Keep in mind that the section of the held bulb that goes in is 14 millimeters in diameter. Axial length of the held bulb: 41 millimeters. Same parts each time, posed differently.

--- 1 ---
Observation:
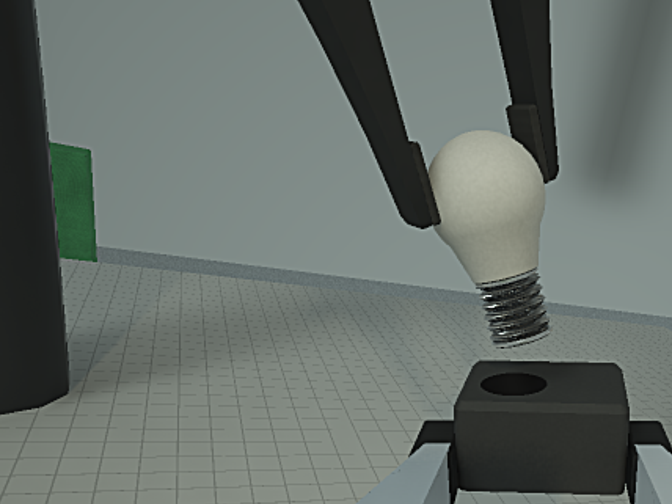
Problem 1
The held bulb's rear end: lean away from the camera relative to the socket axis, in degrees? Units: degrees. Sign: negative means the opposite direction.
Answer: 3
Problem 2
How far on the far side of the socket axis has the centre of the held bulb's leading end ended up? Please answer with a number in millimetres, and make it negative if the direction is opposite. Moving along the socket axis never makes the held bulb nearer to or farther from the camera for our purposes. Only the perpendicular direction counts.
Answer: 1.3
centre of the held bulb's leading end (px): (522, 338)
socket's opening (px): (513, 383)

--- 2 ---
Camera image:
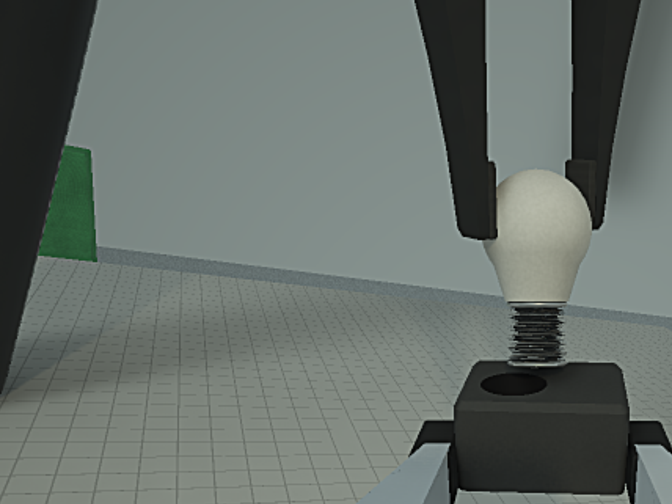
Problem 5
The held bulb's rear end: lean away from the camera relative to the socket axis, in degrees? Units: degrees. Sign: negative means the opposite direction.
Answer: 14
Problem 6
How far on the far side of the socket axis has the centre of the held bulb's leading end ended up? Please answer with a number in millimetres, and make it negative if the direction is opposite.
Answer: 4.1
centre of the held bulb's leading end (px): (537, 365)
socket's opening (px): (513, 383)

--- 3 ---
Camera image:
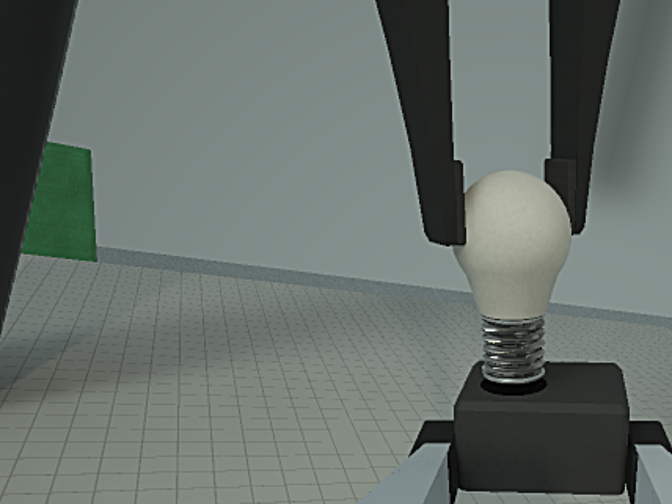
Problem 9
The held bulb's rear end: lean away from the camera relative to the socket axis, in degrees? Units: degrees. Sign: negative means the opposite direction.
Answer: 0
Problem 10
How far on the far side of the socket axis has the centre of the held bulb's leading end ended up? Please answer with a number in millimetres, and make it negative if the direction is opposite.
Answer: 0.0
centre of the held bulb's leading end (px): (513, 374)
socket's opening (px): (513, 383)

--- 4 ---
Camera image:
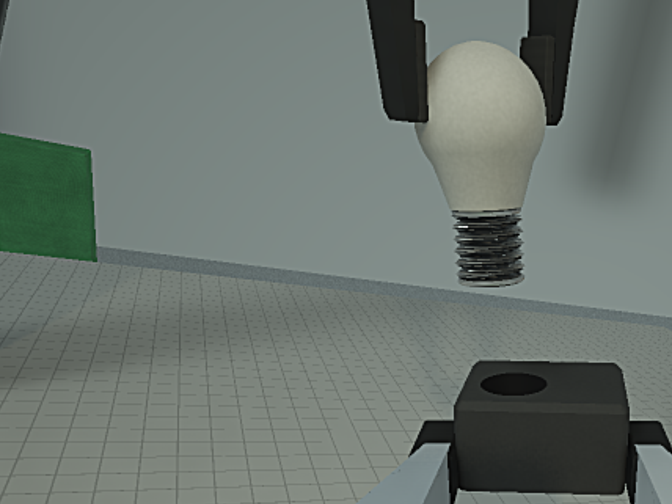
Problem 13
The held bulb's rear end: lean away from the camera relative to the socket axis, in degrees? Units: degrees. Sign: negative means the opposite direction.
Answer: 1
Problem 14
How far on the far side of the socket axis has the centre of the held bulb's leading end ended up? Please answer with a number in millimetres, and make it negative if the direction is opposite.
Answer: -2.5
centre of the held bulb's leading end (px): (491, 281)
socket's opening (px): (513, 383)

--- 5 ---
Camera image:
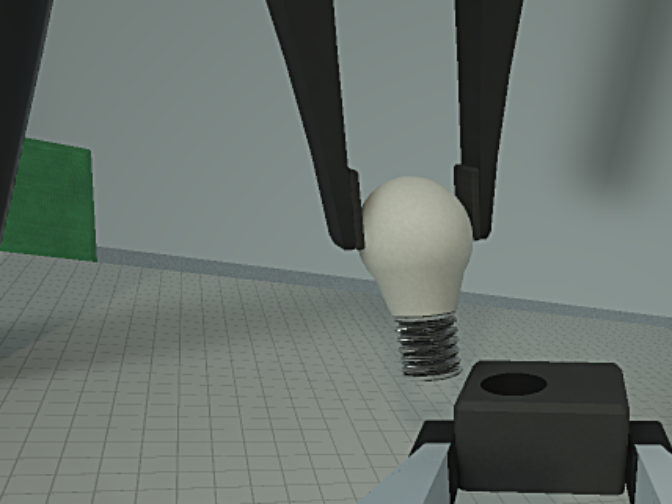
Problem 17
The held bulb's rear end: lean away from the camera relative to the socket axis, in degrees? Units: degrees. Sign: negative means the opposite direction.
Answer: 7
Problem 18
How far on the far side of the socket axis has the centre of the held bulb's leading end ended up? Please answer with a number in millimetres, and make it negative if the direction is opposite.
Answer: 5.1
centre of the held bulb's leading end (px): (432, 374)
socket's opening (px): (513, 383)

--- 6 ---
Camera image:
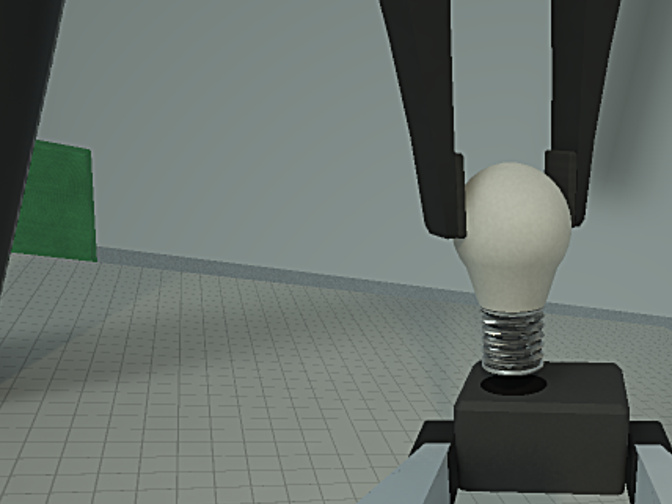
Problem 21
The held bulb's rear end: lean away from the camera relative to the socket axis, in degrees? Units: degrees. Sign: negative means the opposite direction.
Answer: -2
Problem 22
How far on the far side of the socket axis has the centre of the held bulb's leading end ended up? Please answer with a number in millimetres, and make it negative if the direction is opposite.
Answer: 1.8
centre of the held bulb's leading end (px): (512, 366)
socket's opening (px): (513, 383)

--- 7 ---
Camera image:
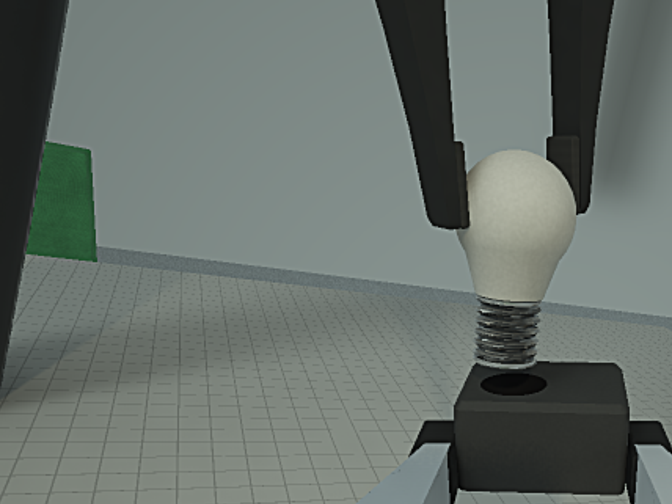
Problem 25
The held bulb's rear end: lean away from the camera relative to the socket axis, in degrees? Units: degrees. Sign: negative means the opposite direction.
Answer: 3
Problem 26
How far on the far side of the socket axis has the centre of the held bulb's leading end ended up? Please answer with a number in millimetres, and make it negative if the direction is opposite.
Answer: -2.5
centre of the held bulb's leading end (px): (504, 361)
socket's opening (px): (513, 383)

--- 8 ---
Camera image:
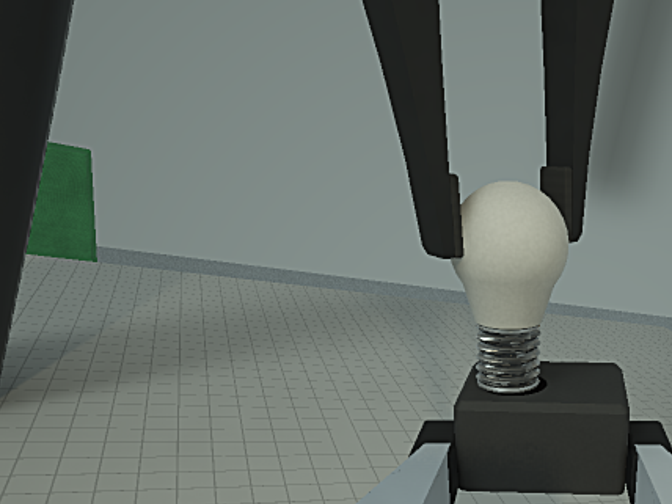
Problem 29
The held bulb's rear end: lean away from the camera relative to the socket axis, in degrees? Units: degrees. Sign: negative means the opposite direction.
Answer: 1
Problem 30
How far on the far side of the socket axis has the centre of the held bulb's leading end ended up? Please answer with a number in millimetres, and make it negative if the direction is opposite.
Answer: -1.0
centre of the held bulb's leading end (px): (507, 383)
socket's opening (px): (513, 383)
